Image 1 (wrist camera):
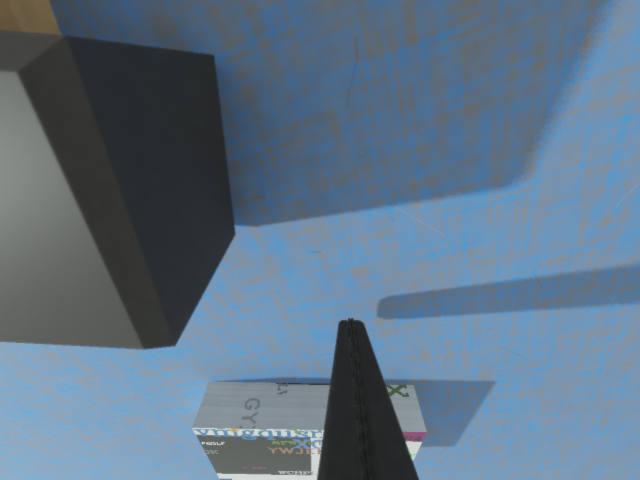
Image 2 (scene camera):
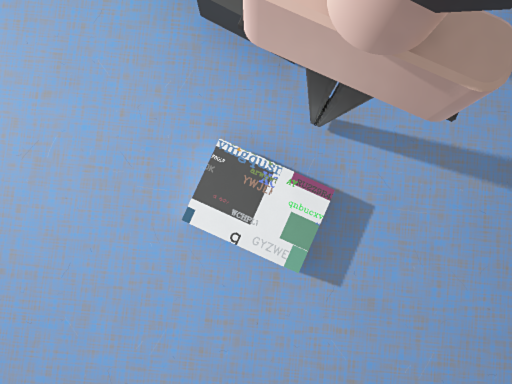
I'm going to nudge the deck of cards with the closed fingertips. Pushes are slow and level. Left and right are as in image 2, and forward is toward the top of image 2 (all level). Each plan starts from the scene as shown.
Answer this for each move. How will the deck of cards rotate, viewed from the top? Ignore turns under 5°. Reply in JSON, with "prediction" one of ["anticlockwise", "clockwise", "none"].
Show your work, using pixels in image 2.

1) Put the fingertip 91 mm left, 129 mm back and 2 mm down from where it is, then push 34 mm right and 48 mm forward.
Center of mass: [258, 205]
Path: [202, 281] to [246, 220]
Looking along the push, its line passes 1 mm left of the center of mass.
That leaves almost no lever to turn it.
Answer: {"prediction": "none"}

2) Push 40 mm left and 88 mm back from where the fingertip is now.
Center of mass: [258, 205]
Path: [317, 119] to [268, 228]
Looking along the push, its line passes 15 mm left of the center of mass.
Pushing on the left turns it clockwise.
Answer: {"prediction": "clockwise"}
